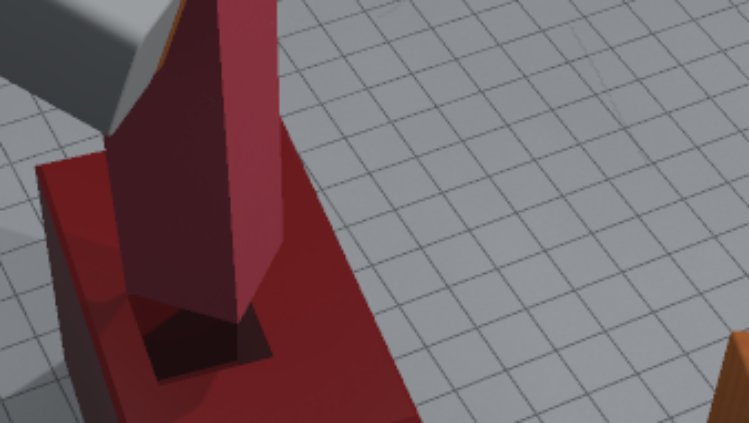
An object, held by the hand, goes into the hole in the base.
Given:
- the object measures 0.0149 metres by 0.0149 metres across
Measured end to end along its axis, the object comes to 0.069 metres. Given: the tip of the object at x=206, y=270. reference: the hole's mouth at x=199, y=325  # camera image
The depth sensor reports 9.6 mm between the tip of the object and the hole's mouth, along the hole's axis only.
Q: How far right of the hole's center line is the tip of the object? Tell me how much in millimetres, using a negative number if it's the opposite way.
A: 1
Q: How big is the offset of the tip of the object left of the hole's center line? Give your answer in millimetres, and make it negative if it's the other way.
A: -1
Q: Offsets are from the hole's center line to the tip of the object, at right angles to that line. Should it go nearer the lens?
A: Yes
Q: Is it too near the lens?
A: No
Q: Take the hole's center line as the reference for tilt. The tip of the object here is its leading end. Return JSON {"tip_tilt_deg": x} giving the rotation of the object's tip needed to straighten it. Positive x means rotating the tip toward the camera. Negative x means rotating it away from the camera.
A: {"tip_tilt_deg": -3.6}
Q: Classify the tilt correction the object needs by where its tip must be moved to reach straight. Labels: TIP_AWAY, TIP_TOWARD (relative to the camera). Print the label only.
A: TIP_AWAY
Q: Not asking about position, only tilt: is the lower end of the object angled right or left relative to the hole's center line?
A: Right
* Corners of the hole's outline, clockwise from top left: x=126, y=295, x=237, y=268, x=273, y=356, x=158, y=386
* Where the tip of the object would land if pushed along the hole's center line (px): x=207, y=317
